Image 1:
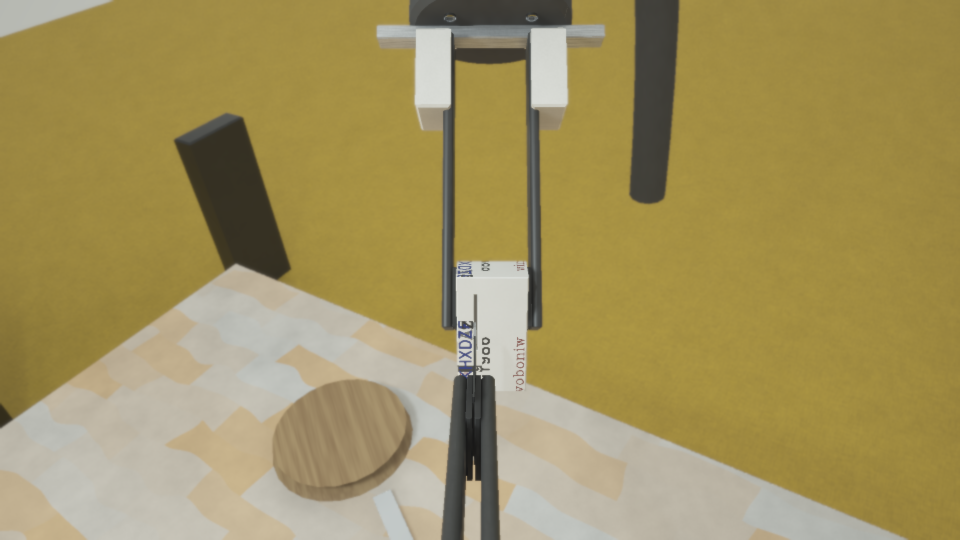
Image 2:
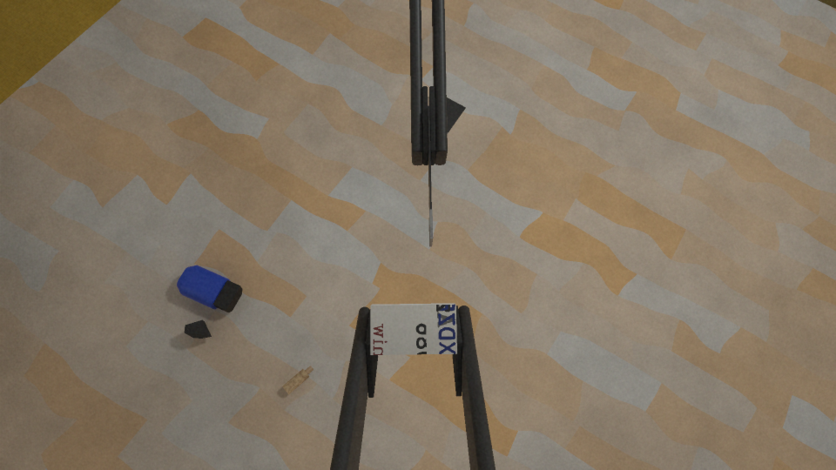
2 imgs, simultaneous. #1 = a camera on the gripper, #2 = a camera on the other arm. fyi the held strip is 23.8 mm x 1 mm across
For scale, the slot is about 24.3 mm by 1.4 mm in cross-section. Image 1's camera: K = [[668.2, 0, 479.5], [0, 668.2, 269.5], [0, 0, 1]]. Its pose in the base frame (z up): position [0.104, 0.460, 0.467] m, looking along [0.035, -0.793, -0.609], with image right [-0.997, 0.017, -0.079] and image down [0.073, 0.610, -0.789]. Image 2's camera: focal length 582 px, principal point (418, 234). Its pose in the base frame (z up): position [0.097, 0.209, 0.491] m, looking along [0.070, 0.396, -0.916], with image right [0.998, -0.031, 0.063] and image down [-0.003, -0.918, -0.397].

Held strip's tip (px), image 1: (475, 352)
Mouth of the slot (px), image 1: (475, 322)
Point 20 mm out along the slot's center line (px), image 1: (475, 348)
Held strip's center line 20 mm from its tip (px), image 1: (474, 382)
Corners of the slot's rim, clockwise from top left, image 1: (473, 294), (477, 294), (477, 350), (474, 350)
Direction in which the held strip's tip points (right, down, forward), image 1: [0.00, -0.38, 0.92]
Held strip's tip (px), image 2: (431, 242)
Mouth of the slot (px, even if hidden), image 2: (432, 305)
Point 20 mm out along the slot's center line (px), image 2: (431, 249)
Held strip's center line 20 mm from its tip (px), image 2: (429, 188)
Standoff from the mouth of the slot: 22 mm
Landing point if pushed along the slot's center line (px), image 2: (432, 305)
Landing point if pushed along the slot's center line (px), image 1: (475, 323)
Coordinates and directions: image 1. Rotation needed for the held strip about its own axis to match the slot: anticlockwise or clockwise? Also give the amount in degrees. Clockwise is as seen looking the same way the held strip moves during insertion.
0.0°
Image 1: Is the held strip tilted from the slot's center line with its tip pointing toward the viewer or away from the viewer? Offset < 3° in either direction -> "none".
none
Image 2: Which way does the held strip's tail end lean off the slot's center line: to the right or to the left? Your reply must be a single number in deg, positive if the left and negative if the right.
0.2
